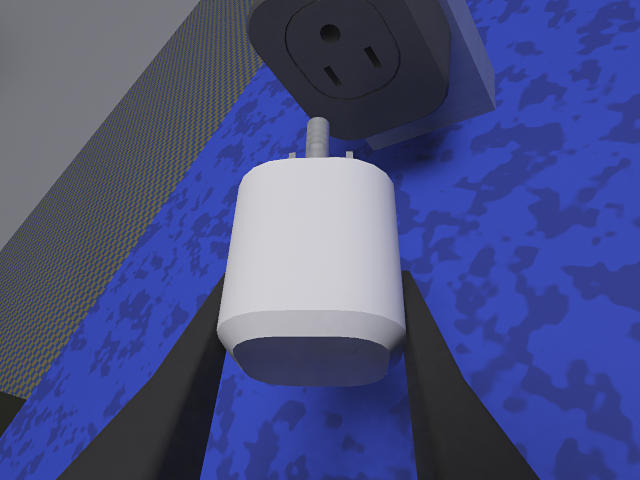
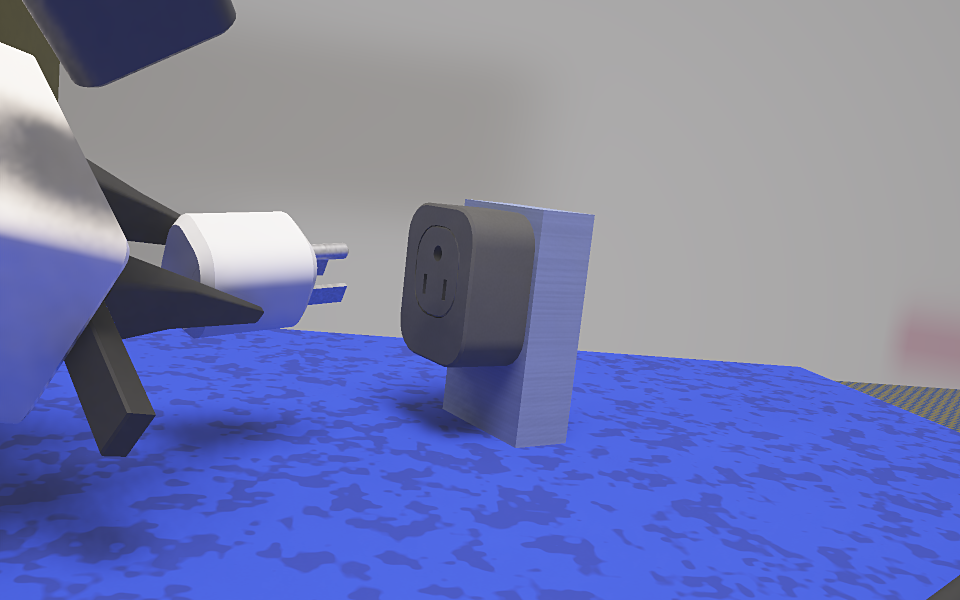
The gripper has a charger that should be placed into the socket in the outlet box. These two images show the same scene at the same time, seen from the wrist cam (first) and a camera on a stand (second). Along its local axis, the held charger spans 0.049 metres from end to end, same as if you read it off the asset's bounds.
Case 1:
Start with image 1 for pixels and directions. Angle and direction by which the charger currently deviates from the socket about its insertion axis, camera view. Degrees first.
31° clockwise
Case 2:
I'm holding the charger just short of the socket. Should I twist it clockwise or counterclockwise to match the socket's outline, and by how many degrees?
Counterclockwise, 31 degrees.
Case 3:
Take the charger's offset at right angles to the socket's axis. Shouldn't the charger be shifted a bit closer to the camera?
No
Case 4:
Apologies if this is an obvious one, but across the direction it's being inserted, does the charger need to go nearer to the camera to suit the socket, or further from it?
further
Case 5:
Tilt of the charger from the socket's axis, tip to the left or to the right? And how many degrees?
left, 9 degrees
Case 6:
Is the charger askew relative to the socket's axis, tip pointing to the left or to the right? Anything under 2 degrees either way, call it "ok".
left
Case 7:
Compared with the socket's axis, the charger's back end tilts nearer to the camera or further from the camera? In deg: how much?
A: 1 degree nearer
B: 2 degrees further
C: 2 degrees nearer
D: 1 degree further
C
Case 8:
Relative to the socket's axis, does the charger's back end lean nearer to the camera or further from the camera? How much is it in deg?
nearer, 2 degrees
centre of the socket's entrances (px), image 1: (342, 52)
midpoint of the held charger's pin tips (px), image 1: (320, 144)
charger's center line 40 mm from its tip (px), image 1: (314, 312)
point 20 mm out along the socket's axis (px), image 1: (329, 103)
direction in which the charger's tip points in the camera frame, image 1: [0.02, -0.84, 0.55]
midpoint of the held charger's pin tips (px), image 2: (339, 265)
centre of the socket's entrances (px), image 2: (435, 271)
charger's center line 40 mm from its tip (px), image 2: (212, 274)
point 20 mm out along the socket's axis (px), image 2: (381, 269)
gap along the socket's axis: 34 mm
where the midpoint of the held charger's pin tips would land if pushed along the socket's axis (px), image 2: (437, 270)
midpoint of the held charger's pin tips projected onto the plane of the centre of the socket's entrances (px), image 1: (343, 49)
